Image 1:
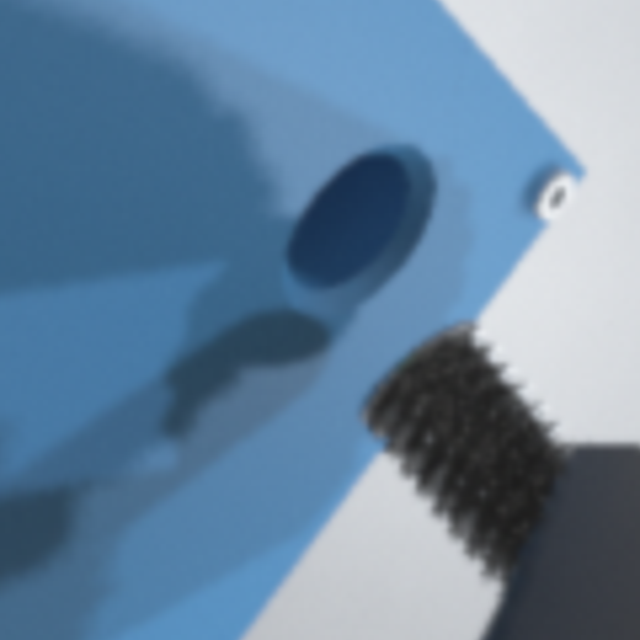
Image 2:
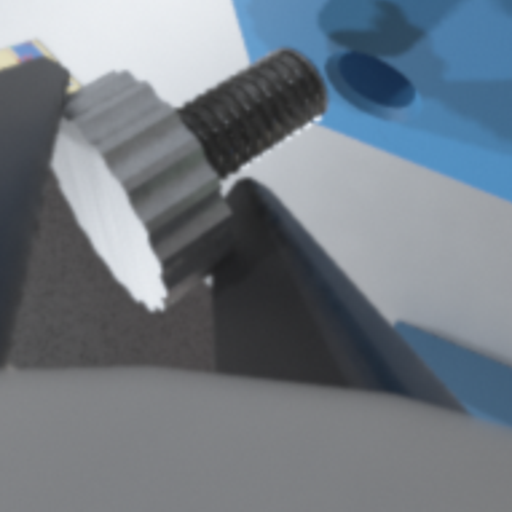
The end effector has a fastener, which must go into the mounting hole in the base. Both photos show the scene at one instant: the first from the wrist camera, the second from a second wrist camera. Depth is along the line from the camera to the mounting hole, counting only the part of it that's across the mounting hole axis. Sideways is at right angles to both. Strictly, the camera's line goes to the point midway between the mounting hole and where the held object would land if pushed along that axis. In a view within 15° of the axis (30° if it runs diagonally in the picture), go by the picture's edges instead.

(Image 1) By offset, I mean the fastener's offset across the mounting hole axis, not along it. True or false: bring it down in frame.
False
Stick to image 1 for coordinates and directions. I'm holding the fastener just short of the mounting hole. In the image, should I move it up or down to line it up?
up
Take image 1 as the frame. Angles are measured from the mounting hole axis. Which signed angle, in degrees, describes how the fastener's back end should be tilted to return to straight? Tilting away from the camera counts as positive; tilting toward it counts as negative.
-15.7°
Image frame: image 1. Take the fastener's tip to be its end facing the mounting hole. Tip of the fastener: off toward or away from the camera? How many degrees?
Toward, 15.7°
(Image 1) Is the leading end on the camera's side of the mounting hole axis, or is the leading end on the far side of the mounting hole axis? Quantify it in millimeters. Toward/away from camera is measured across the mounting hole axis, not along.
9.6 mm to the far side
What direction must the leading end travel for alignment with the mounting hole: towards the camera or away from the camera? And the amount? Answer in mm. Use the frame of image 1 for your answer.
9.6 mm towards
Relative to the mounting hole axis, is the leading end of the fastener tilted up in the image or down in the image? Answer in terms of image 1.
up
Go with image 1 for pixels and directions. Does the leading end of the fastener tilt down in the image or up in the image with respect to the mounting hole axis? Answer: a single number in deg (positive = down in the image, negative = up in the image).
-12.3
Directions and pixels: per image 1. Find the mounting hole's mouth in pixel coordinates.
(362, 231)
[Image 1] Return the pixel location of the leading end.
(416, 368)
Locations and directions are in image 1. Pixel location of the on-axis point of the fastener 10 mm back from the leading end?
(477, 443)
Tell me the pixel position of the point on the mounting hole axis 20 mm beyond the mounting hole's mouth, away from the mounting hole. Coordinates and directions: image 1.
(500, 335)
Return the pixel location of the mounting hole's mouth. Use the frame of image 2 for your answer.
(371, 87)
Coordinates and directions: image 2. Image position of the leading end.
(301, 81)
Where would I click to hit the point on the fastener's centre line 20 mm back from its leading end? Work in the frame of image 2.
(221, 130)
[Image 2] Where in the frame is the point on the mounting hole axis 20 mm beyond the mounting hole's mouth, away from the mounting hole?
(322, 164)
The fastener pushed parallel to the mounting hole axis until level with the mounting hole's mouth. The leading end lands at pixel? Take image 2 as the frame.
(324, 47)
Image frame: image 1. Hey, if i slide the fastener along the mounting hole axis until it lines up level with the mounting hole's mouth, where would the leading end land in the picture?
(357, 320)
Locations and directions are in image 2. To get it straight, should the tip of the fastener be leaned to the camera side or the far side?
Lean it 5.9° to the camera side.
